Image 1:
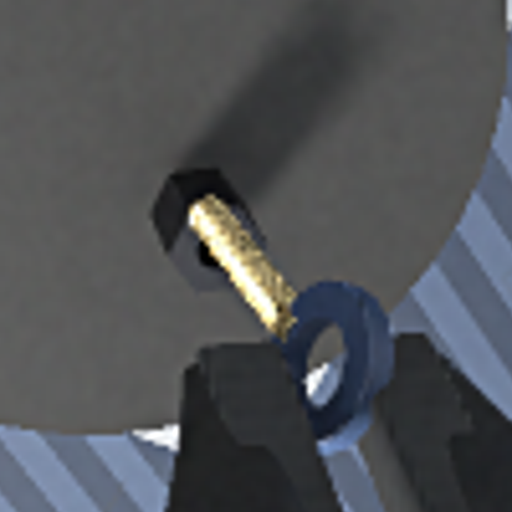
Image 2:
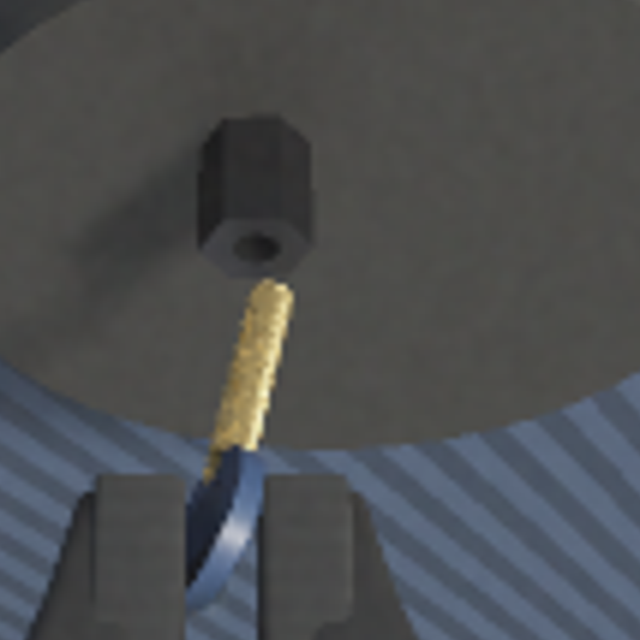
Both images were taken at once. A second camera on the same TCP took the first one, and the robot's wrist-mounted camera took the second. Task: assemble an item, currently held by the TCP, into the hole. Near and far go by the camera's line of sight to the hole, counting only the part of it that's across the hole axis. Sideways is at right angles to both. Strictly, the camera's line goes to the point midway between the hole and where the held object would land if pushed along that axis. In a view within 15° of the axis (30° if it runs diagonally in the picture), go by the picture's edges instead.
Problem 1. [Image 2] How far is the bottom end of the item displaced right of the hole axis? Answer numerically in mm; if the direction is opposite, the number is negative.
1
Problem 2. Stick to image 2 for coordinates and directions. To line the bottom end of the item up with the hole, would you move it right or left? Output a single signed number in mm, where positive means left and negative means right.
1
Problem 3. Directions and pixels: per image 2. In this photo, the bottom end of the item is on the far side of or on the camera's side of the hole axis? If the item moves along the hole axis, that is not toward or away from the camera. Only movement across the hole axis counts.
far side
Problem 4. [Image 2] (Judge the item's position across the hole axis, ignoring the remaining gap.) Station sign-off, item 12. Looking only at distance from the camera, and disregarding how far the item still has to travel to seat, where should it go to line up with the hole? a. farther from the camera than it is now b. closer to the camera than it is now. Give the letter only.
b
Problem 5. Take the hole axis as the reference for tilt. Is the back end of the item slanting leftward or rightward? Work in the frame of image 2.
It slants leftward.
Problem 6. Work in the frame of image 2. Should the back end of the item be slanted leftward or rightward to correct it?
It should be slanted rightward.
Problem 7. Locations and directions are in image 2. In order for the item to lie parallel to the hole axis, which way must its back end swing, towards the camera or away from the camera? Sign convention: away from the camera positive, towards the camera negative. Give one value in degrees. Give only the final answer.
9
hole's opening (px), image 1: (217, 250)
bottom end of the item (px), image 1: (206, 213)
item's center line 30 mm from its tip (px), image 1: (335, 379)
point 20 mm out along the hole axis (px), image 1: (259, 334)
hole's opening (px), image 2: (256, 249)
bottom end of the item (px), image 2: (272, 295)
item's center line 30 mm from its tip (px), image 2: (206, 552)
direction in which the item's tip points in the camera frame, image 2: [0.20, -0.73, 0.66]
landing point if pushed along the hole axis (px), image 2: (271, 280)
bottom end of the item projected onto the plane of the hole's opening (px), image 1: (203, 207)
